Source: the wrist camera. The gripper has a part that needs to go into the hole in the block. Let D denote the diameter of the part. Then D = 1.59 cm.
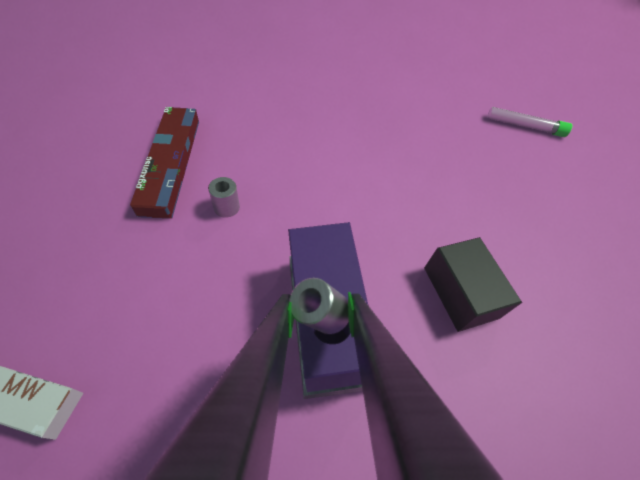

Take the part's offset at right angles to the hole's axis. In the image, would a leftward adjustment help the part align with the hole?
No
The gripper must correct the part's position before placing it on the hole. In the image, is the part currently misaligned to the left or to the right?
To the left
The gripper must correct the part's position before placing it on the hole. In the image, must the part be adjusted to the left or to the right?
To the right
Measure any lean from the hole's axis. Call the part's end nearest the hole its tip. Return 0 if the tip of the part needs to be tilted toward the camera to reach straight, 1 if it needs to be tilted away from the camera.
0
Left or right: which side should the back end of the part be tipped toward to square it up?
Right
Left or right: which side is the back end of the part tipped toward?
Left
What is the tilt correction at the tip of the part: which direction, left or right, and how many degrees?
Left, 22°
